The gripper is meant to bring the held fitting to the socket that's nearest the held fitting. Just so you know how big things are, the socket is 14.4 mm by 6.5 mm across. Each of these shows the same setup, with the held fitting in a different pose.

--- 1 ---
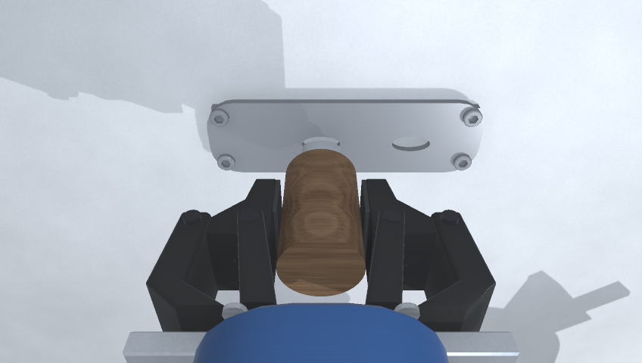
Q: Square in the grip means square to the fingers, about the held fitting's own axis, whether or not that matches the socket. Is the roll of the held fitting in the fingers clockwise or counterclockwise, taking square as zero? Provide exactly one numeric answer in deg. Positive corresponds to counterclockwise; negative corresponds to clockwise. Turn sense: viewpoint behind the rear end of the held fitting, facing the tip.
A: 0
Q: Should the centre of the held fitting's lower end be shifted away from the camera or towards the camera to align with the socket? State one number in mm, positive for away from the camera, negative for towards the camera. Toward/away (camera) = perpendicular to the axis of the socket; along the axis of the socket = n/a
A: 0.0
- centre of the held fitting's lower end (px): (320, 146)
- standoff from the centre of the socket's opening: 2.0 mm

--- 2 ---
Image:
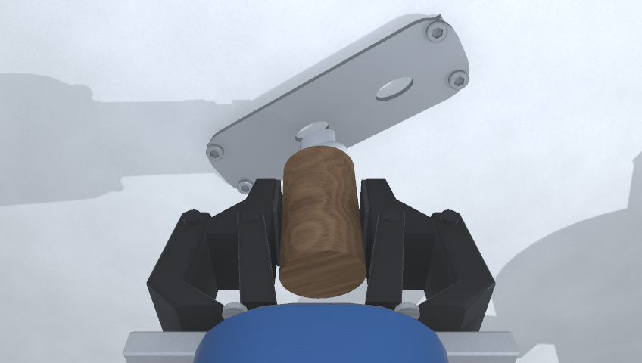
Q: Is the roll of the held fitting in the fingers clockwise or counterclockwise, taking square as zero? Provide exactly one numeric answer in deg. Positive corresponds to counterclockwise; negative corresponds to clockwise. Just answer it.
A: 24
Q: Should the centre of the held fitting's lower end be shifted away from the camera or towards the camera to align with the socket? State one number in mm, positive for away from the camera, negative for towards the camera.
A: 0.3
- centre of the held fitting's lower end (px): (317, 136)
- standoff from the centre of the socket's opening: 4.0 mm

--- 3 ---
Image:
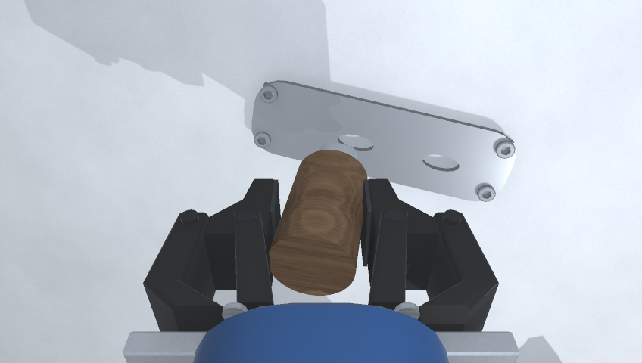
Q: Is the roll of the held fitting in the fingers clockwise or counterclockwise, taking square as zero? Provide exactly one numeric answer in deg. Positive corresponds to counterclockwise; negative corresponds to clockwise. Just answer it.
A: -4
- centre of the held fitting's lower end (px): (339, 149)
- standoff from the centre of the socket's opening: 9.6 mm
